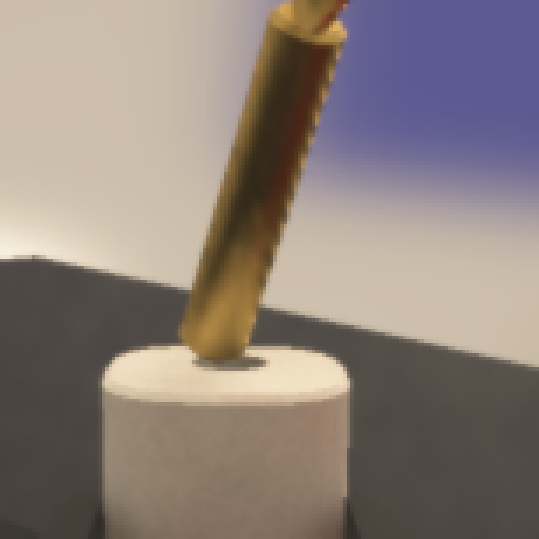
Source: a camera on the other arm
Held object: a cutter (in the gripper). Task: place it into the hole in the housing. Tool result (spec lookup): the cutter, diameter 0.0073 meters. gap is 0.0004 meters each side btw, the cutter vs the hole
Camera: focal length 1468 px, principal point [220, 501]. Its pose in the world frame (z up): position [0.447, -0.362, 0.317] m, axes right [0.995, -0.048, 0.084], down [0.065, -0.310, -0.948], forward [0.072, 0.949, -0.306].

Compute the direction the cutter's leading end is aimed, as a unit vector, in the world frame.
[-0.15, 0.40, -0.90]

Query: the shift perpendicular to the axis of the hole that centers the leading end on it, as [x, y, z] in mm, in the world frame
[1.9, -1.1, 0.2]

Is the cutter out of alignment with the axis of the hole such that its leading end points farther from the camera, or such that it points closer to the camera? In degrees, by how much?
farther, 24 degrees
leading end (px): [211, 344]
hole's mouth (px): [229, 362]
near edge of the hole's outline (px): [230, 370]
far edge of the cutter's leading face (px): [214, 329]
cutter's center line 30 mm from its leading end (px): [287, 92]
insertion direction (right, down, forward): [-0.01, 0.95, 0.30]
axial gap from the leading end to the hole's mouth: 1.7 mm
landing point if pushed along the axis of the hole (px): [211, 360]
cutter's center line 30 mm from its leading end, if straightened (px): [213, 52]
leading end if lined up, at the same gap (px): [230, 346]
